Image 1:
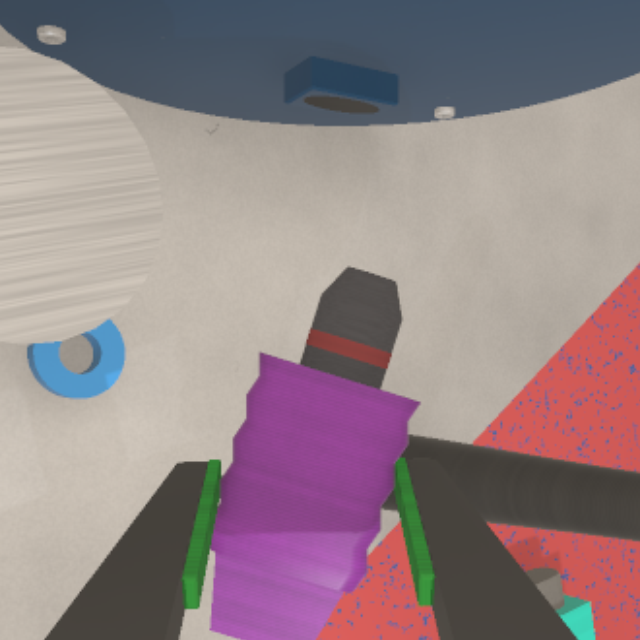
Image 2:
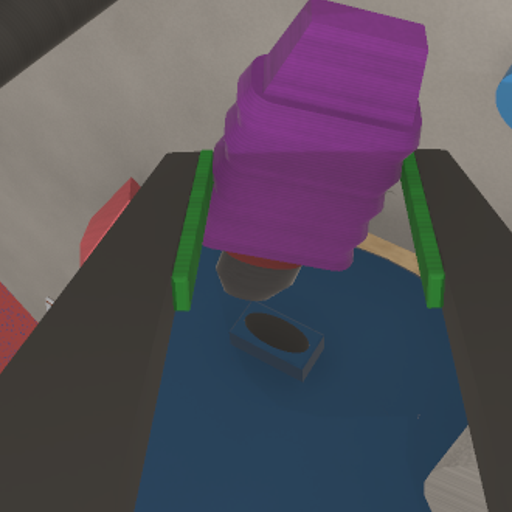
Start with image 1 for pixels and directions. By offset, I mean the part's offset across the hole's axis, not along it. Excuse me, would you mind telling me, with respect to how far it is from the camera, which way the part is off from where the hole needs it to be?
Too near the camera

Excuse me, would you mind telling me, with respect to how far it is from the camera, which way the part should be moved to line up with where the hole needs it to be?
Farther from the camera

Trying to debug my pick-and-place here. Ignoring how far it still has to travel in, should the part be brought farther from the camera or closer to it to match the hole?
Farther

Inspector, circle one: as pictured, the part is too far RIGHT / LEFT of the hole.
Right

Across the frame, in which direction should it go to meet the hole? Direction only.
left

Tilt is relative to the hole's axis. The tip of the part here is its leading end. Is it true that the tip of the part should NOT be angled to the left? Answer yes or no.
no

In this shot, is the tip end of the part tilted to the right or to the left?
It's tilted to the right.

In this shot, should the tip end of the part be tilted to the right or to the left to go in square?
It should be tilted to the left.
